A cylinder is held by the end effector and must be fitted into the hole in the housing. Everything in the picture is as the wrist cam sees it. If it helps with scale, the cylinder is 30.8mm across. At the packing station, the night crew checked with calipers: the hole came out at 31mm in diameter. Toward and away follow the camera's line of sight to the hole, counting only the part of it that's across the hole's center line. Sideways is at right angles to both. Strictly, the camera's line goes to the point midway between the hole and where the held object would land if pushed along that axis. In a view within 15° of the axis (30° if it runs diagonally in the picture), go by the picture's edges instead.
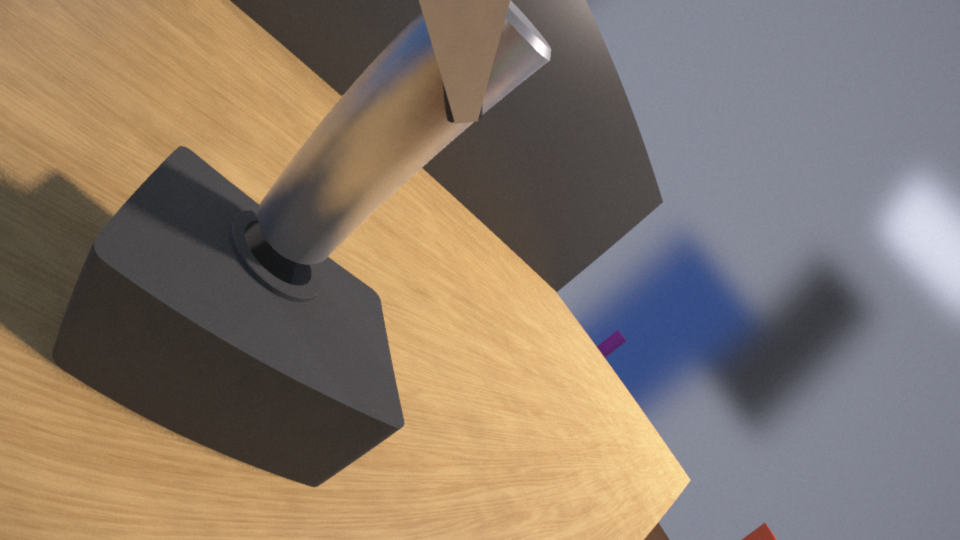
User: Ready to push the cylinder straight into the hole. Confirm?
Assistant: Not yet. Tilt the cylinder's tail end 20 deg away from the camera, pivoting on its leading end. Shift the cylinder 1.3 mm down in the image and 1.0 mm away from the camera. Then push it straight in.
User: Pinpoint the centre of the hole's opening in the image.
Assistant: [279, 251]
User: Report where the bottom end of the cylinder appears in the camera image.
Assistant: [294, 228]
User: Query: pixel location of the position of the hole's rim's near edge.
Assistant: [264, 268]
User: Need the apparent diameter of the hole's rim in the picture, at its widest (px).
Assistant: 84 px
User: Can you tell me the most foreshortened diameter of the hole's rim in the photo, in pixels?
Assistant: 40 px
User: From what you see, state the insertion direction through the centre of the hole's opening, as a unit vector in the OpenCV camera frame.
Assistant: [-0.75, 0.64, 0.17]
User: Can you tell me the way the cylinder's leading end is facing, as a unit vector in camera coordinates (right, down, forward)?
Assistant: [-0.73, 0.49, 0.48]
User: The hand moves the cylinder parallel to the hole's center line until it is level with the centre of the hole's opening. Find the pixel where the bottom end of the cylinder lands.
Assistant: [275, 250]
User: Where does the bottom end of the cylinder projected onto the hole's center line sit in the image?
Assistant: [298, 230]
